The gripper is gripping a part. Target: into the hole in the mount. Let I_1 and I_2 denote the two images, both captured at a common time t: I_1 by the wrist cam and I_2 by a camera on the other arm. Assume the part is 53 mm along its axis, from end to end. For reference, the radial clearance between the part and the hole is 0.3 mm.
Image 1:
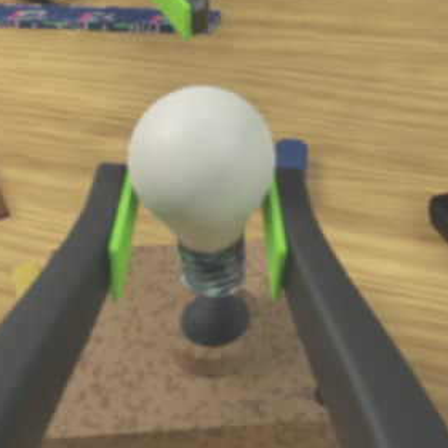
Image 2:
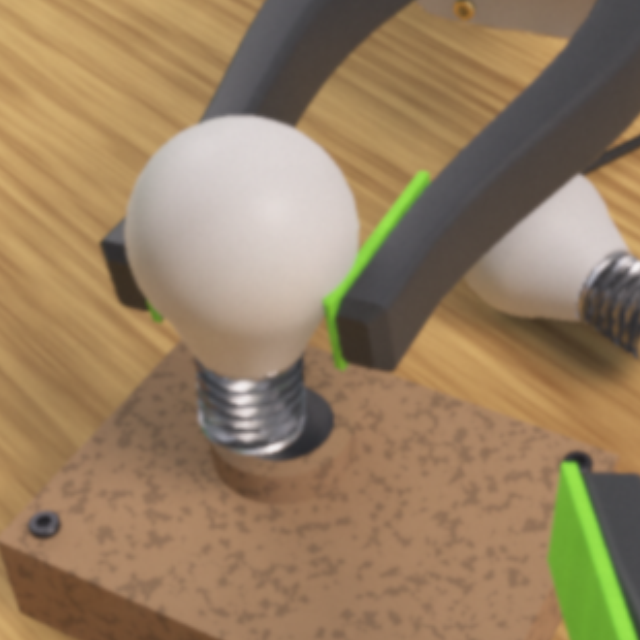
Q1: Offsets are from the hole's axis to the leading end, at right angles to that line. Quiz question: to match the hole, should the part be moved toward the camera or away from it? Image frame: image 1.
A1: Toward it

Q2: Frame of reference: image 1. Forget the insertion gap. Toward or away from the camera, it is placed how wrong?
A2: Too far away from the camera

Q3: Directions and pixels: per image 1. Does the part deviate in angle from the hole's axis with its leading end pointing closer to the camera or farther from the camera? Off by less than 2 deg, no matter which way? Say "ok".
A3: Farther

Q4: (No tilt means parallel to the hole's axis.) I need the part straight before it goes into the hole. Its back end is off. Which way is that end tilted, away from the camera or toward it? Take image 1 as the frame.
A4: Toward the camera.

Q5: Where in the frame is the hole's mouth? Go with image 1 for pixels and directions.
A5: (215, 318)

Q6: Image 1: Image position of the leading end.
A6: (214, 274)

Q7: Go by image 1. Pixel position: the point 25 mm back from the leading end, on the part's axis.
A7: (207, 199)

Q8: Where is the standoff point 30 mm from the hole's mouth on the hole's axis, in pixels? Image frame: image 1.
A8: (206, 224)

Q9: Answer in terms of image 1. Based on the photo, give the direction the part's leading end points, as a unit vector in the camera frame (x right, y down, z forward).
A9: [0.02, 0.85, 0.53]

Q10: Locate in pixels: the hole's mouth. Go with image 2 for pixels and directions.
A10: (281, 421)

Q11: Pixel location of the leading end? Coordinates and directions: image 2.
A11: (252, 421)

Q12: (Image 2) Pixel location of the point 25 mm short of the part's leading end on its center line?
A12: (246, 299)

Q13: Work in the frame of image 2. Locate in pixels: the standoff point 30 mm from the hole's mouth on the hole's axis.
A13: (269, 285)

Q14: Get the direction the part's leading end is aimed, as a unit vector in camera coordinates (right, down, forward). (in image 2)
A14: [-0.05, 0.76, 0.65]

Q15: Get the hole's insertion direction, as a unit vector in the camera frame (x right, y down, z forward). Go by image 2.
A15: [-0.02, 0.73, 0.68]

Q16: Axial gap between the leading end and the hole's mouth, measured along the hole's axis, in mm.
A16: 7.2 mm

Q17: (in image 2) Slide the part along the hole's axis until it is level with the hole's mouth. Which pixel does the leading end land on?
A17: (256, 452)

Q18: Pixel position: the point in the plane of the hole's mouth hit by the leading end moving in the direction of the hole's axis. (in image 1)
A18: (216, 295)

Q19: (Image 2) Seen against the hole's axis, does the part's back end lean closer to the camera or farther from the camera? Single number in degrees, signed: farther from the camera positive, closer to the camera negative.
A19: 2.3

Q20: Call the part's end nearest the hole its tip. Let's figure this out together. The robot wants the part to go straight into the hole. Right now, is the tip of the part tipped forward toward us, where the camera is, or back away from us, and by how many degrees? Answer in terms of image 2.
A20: Forward toward us, 2.3 degrees.

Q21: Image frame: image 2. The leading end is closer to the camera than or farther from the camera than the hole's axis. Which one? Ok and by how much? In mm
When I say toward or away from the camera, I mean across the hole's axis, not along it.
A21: 6.3 mm closer

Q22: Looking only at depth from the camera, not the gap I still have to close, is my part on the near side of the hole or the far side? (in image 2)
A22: It's on the near side.
